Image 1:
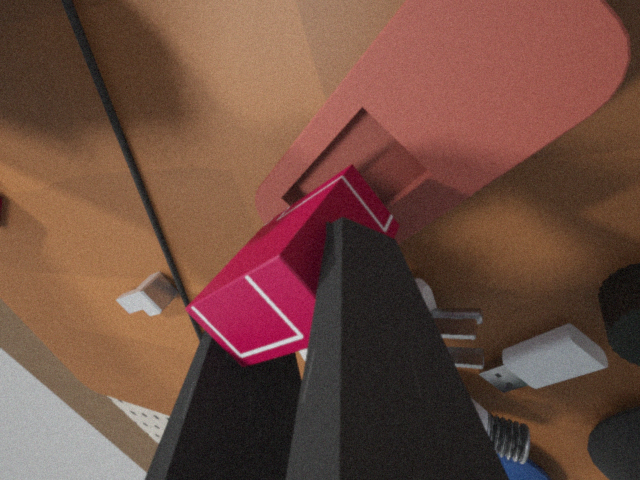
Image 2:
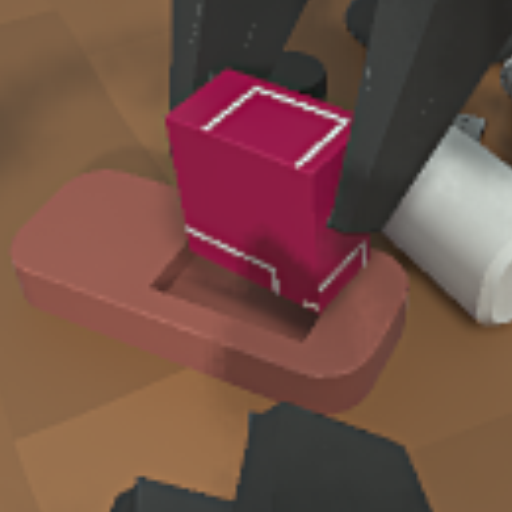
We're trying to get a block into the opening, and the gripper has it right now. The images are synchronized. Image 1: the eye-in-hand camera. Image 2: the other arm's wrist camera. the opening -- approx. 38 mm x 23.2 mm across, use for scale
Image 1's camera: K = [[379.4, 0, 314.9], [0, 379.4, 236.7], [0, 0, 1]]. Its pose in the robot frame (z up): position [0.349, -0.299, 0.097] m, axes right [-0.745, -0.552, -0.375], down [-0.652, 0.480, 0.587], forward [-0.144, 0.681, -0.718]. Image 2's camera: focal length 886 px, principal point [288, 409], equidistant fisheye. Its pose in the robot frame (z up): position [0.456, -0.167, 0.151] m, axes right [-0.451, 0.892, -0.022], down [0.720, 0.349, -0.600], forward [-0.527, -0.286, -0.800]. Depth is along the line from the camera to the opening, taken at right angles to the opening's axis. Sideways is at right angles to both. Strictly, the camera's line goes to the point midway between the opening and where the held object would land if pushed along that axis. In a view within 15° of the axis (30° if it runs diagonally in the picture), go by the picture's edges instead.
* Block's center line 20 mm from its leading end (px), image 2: [272, 183]
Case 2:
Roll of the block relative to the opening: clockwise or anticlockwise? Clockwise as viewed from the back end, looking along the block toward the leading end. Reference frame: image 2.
Clockwise
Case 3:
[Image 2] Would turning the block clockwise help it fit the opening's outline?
No.
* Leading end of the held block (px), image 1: [327, 223]
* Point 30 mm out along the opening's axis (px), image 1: [304, 257]
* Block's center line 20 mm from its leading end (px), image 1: [294, 269]
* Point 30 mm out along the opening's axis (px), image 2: [240, 172]
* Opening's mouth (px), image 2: [248, 279]
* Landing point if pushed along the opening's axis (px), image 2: [280, 283]
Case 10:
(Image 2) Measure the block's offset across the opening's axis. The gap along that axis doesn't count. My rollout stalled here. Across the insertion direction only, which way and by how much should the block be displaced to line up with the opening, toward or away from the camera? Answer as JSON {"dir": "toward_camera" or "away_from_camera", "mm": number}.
{"dir": "away_from_camera", "mm": 1.9}
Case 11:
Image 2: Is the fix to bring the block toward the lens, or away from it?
Away from the lens, 1.9 mm.
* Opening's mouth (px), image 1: [348, 187]
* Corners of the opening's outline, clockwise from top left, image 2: [201, 224], [349, 272], [302, 343], [148, 287]
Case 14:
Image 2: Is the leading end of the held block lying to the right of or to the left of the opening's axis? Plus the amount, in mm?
6.9 mm right
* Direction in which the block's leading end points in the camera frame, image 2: [0.06, 0.57, 0.82]
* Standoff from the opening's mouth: 8.5 mm
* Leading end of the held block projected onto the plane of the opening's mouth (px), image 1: [338, 206]
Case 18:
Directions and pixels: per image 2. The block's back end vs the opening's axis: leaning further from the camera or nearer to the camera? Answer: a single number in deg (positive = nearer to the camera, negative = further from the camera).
1.6
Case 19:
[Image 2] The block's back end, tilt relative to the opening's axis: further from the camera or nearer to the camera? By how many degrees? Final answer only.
1.6 degrees nearer
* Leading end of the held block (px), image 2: [279, 255]
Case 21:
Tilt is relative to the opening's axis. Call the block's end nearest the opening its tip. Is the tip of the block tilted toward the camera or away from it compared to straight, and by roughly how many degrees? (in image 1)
Away from the camera, 1.8°
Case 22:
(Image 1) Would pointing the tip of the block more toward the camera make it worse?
No
